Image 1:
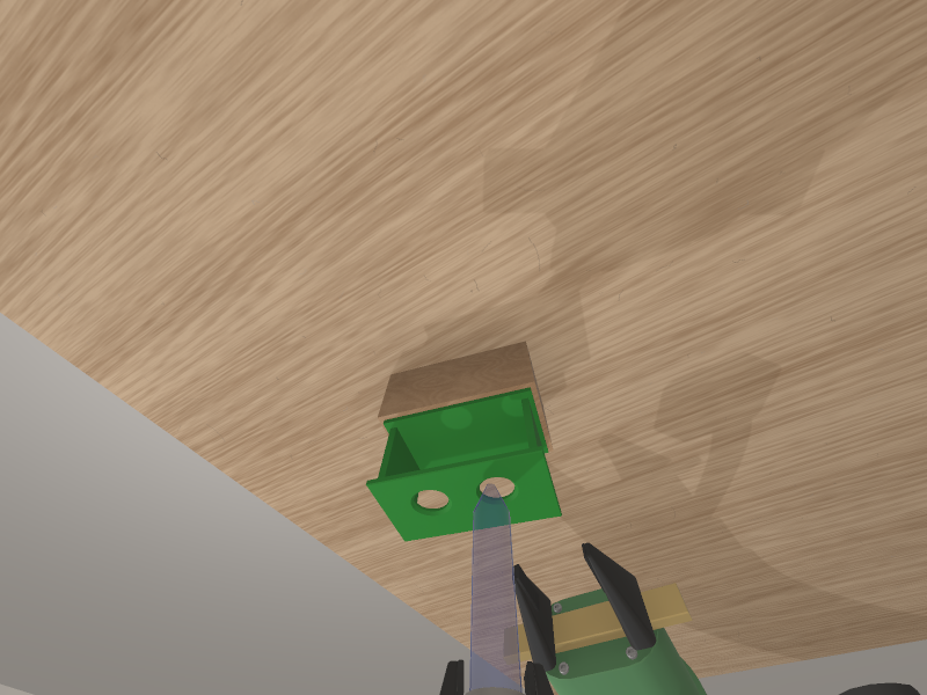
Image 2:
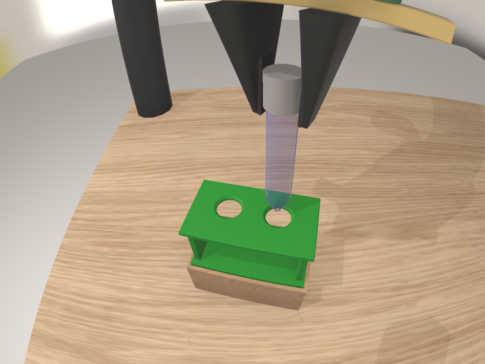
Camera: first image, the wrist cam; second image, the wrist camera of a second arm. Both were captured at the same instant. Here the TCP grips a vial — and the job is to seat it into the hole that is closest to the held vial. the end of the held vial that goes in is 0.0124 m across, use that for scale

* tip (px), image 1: [490, 486]
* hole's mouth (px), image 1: [497, 491]
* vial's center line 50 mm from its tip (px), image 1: [494, 652]
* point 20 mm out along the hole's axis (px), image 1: [500, 544]
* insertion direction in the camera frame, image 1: [0.02, -0.54, 0.84]
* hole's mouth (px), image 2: [278, 215]
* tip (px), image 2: [277, 209]
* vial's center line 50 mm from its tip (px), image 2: [282, 125]
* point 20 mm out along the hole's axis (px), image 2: [281, 188]
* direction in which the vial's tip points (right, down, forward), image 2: [0.05, 0.71, 0.71]
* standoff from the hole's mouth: 0.0 cm
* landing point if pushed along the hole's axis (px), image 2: [277, 209]
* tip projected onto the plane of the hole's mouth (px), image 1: [490, 485]
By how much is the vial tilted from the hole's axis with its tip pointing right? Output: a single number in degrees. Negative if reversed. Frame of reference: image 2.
0.9
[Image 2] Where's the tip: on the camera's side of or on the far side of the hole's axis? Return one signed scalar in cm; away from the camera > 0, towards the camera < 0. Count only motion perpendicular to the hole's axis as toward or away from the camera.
0.4
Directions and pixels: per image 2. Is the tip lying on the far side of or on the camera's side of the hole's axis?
far side
